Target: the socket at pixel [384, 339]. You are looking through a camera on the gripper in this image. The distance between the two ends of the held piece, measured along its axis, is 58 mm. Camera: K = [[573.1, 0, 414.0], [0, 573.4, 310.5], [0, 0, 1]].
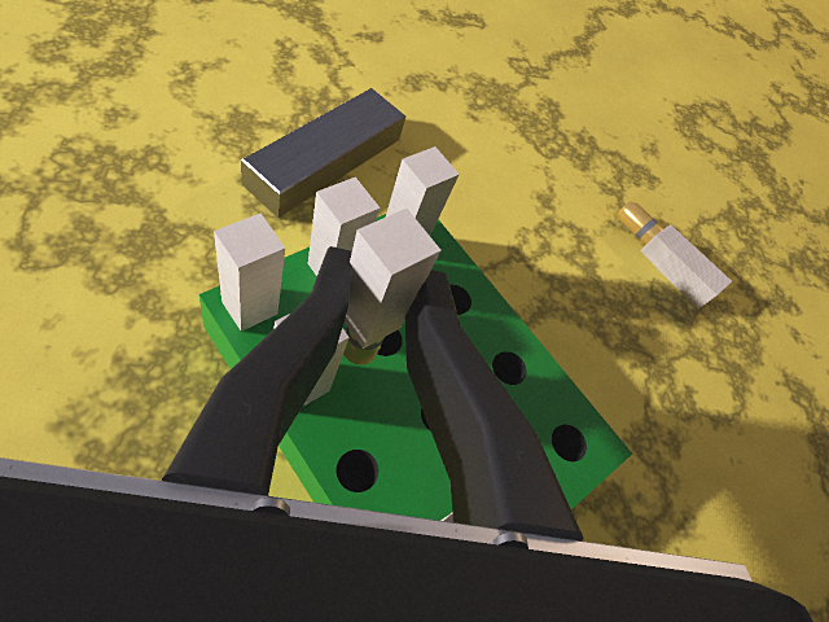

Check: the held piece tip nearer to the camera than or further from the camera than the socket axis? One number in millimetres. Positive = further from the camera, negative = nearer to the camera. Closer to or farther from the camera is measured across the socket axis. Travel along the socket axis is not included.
-13.7

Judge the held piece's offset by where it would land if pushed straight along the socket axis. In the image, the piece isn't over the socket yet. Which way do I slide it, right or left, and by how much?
Right, 6.0 mm

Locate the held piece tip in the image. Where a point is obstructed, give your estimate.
(358, 352)

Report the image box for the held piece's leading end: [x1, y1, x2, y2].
[345, 340, 370, 364]

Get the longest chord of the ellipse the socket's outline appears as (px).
38 px

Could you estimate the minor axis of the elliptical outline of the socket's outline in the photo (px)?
33 px

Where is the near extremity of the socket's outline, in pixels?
(377, 354)

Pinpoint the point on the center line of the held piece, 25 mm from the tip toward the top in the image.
(372, 312)

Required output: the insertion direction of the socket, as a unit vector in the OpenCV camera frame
[-0.24, 0.49, 0.84]

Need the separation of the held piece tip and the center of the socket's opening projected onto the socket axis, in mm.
10.9 mm

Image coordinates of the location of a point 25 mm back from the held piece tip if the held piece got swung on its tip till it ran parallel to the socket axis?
(372, 312)

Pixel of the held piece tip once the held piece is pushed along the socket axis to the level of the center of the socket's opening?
(352, 366)

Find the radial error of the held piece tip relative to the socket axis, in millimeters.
15.0 mm
